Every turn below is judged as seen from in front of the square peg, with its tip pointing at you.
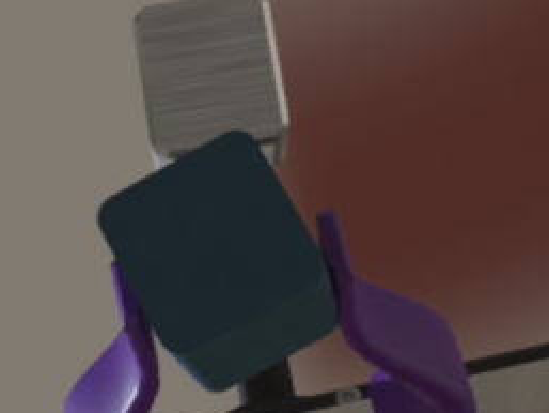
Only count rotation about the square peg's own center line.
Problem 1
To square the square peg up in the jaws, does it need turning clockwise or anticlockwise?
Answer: clockwise

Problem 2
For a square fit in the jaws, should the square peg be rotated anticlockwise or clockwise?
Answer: clockwise
